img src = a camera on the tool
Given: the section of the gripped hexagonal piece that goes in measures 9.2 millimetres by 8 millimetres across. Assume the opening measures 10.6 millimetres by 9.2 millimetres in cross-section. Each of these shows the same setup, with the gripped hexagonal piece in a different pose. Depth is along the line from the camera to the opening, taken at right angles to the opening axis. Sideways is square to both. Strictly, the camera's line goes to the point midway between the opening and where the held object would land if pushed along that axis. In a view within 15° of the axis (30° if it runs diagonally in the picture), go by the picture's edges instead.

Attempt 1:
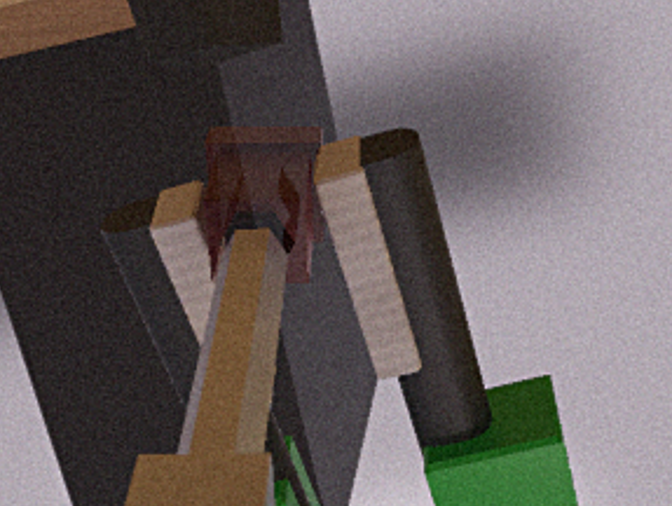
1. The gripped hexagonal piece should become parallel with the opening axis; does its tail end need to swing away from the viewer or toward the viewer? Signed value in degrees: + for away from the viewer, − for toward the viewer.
0.0
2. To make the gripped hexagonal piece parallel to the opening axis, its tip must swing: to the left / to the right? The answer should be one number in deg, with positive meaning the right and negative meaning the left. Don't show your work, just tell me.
0.0
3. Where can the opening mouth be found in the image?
(257, 243)

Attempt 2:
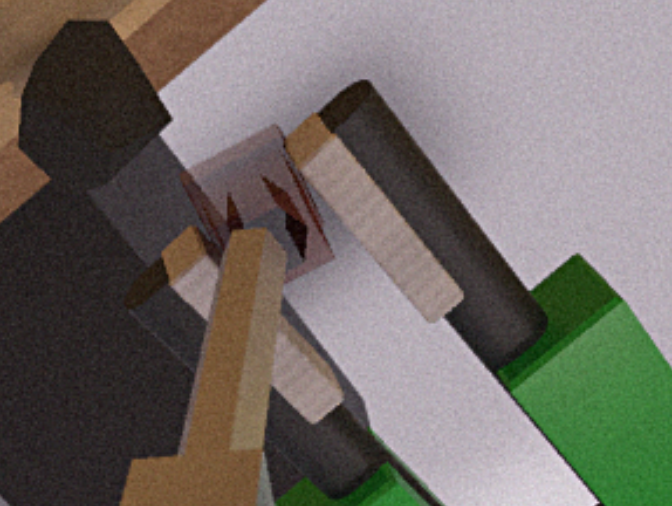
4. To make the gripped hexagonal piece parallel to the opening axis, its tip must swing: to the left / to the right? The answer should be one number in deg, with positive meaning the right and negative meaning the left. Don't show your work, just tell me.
-14.2
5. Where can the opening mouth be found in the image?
(274, 243)
